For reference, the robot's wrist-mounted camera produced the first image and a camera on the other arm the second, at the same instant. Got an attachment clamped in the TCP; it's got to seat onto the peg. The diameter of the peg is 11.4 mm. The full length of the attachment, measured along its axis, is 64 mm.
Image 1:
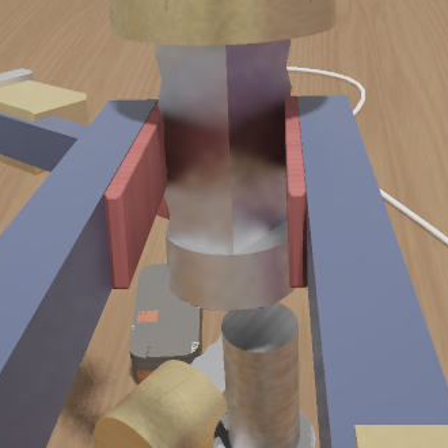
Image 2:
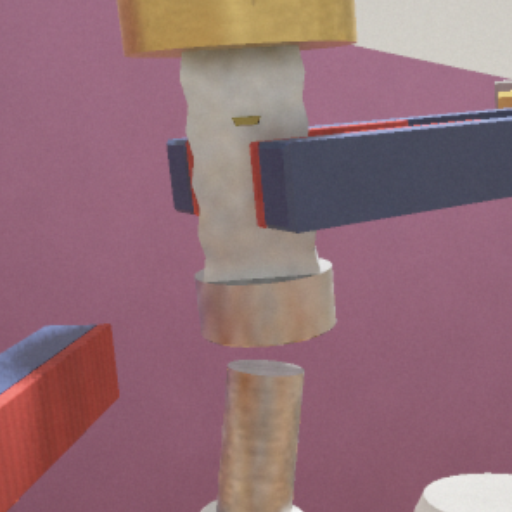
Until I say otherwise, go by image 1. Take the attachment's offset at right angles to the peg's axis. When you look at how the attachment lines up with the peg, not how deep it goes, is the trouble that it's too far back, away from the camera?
Yes
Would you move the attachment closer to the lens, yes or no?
Yes
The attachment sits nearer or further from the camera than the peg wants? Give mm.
Further, 2.4 mm.
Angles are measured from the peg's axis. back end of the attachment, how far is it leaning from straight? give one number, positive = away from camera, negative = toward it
+11°
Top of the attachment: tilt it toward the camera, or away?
Toward
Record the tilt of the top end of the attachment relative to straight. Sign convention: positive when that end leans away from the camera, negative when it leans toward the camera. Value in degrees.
11°
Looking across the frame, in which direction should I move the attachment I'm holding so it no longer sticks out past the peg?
To the right.
